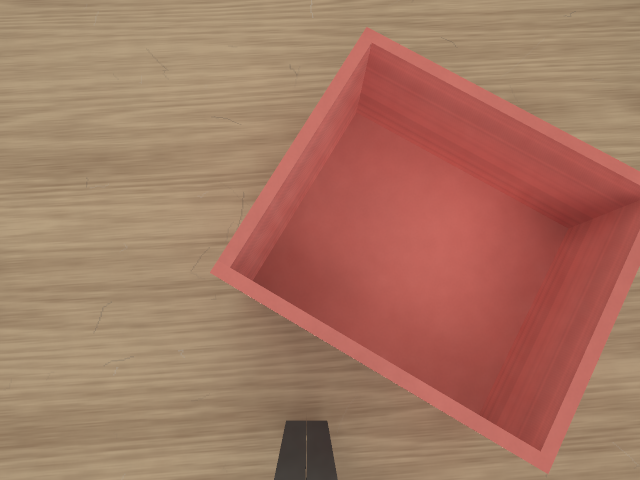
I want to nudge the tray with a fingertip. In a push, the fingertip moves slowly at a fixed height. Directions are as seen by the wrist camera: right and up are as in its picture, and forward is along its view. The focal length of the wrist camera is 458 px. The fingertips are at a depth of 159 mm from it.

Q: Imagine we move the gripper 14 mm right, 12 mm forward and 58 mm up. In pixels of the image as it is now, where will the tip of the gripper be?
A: (346, 263)

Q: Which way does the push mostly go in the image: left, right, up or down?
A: up

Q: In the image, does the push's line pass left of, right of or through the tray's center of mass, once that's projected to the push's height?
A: Left of it

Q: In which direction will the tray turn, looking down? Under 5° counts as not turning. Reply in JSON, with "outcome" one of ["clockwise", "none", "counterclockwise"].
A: {"outcome": "clockwise"}
